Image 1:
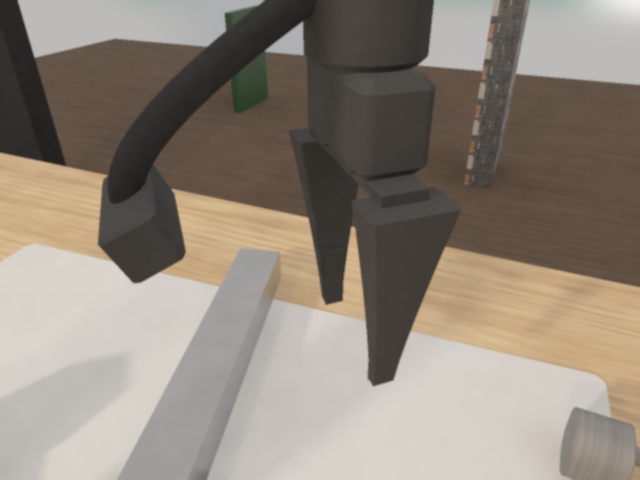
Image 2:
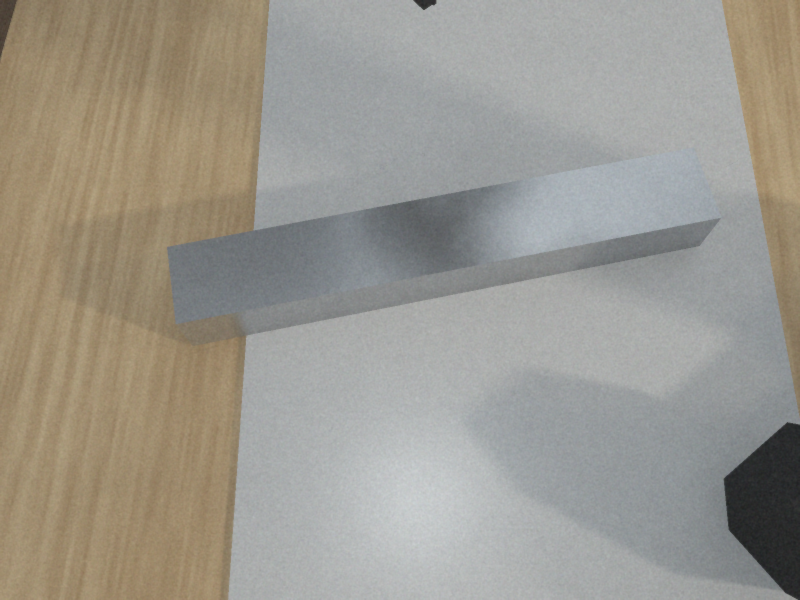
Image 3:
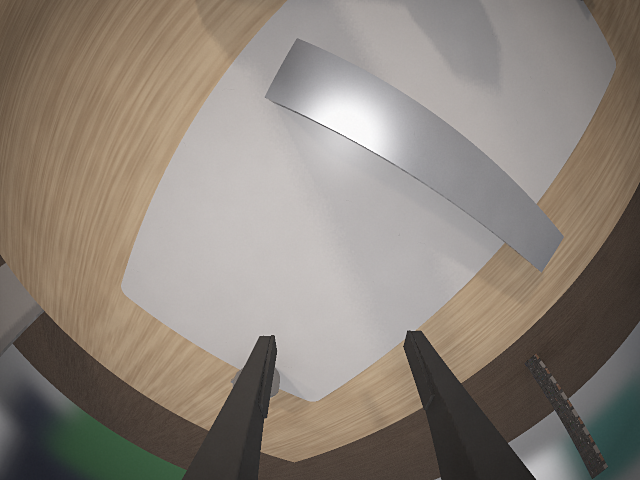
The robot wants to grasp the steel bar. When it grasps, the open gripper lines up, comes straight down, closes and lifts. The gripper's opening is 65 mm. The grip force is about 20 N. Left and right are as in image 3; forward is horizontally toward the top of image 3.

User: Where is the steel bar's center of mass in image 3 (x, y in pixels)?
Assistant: (455, 171)
